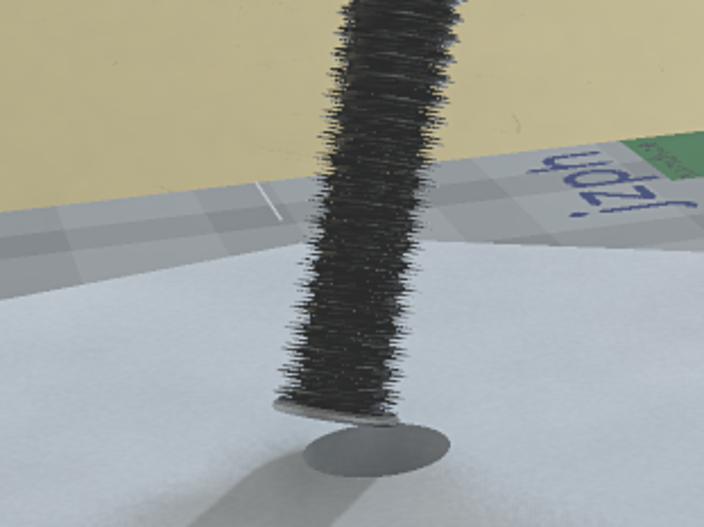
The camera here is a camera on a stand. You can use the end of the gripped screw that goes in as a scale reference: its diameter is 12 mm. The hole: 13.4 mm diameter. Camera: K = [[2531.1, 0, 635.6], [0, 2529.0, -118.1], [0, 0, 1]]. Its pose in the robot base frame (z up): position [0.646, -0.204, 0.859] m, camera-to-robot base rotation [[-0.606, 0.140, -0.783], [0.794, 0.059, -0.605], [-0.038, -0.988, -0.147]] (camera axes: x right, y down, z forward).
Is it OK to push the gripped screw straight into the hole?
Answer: Not yet. Swing the gripped screw's top 13° left and 16° towards the camera, pivoting on its lower end. Move the gripped screw 3.5 mm right and 1.1 mm away from the camera. Then slide it straight in.

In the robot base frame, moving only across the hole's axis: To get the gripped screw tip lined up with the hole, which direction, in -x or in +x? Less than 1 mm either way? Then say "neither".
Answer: -x

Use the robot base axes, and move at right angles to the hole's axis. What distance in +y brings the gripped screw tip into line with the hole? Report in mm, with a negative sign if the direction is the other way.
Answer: 1.7

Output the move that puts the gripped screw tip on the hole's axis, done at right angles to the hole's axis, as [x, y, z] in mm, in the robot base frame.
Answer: [-3.3, 1.7, 0.0]

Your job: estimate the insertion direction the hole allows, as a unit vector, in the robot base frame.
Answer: [0.00, 0.00, -1.00]

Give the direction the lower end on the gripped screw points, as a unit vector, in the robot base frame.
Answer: [0.35, 0.04, -0.94]
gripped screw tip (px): (335, 418)
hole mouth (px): (376, 449)
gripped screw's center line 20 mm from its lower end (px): (371, 196)
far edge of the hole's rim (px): (374, 423)
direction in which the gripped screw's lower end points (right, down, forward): [-0.15, 0.98, -0.16]
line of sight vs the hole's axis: 69°
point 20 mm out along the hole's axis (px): (364, 236)
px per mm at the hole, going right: 11.1
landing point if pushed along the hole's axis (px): (337, 457)
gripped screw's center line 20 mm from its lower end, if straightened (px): (322, 202)
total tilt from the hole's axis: 20°
